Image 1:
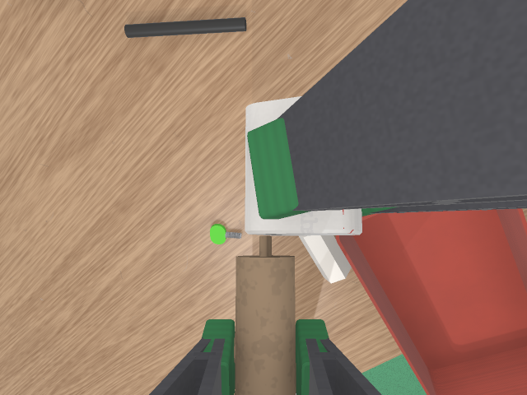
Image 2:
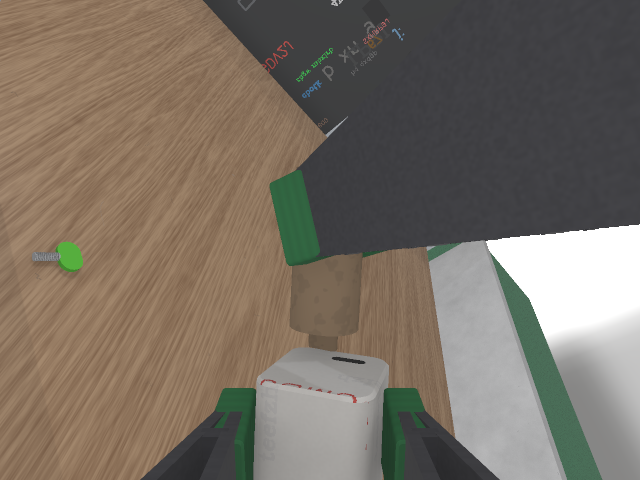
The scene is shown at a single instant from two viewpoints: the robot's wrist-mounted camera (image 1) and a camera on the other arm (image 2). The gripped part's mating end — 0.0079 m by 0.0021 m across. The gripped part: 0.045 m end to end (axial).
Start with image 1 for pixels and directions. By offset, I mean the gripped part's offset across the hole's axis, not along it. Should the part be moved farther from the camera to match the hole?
No

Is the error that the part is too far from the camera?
Yes

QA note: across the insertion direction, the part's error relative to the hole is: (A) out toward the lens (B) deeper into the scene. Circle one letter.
B

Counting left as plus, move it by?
-2.3 mm
